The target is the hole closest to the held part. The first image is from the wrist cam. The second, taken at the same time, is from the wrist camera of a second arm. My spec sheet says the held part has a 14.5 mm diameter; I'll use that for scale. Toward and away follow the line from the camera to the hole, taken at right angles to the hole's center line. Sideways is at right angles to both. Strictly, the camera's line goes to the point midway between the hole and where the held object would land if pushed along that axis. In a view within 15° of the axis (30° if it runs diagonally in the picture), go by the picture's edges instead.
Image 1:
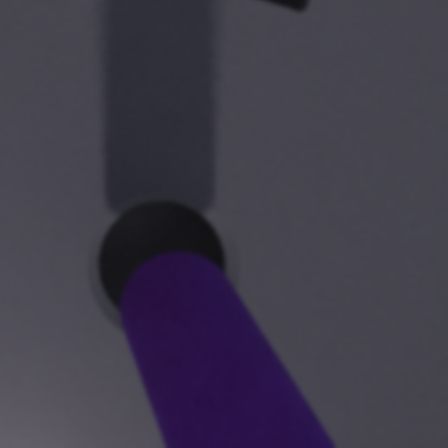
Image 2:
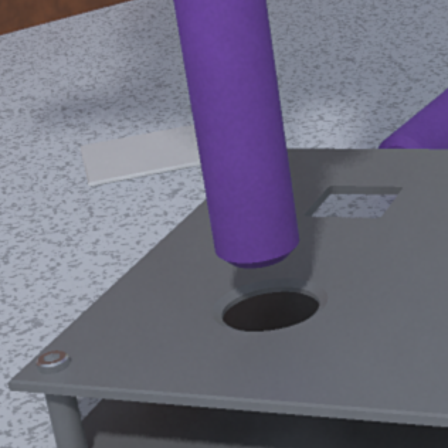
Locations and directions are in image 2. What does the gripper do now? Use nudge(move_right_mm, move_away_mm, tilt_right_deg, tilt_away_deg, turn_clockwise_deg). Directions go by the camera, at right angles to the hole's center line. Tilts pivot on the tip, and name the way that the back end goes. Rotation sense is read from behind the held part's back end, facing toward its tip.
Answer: nudge(0.6, 0.5, 0, 0, 0)
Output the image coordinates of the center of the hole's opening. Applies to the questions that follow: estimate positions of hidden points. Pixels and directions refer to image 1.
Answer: [163, 267]
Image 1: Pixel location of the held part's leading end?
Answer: [175, 304]
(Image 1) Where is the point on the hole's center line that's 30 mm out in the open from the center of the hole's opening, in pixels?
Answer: [223, 386]
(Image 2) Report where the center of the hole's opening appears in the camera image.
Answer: [269, 304]
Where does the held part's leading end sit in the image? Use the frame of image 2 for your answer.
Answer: [258, 255]
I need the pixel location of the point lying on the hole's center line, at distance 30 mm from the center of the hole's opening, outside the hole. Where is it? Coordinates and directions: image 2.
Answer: [245, 141]
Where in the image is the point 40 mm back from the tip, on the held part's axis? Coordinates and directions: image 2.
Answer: [224, 27]
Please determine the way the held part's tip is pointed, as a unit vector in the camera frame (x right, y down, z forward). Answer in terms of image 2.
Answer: [0.11, 0.92, 0.38]
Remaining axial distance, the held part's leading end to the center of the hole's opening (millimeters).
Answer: 10 mm
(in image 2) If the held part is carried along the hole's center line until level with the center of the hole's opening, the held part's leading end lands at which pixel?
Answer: [266, 305]
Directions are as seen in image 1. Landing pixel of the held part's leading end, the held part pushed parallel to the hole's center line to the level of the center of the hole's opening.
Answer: [159, 271]
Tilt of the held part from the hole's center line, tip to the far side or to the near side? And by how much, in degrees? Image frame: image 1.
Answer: 0 degrees
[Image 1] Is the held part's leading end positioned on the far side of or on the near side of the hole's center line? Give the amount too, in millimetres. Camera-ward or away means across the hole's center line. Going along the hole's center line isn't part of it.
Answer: 0 mm
